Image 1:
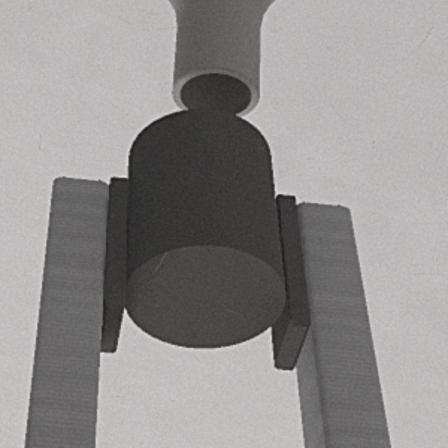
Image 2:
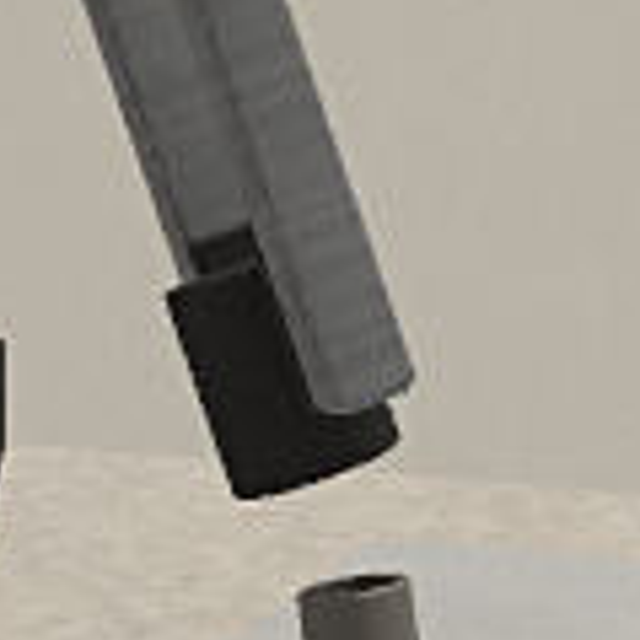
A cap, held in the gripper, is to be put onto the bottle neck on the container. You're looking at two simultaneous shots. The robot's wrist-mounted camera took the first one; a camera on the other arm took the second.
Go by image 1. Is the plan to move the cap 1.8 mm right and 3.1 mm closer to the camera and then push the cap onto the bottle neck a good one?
No. That move goes the wrong way. Tilt the cap's tail end 4 degrees left and 10 degrees farther from the camera, pivoting on its leading end. Shift the cap 1.8 mm right and 3.1 mm farther from the camera. Then guide it straight on.
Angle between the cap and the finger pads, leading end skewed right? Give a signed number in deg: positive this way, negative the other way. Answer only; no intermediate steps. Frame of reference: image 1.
0
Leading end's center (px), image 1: (199, 160)
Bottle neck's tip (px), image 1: (215, 96)
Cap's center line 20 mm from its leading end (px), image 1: (203, 280)
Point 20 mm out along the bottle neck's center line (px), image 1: (210, 217)
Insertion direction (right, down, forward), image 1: [0.09, -0.76, 0.64]
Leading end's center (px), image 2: (317, 468)
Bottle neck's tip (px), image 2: (353, 585)
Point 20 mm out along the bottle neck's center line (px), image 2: (326, 399)
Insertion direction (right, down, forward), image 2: [0.14, 0.99, -0.01]
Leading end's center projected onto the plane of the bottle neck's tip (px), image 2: (335, 593)
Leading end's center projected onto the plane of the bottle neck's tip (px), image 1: (203, 81)
